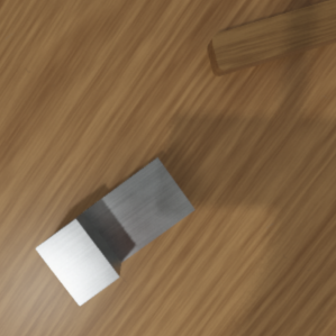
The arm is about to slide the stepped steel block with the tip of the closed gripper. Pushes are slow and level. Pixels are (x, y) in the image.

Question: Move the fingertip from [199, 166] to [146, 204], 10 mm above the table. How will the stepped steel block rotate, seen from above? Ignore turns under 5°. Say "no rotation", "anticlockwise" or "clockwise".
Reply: no rotation
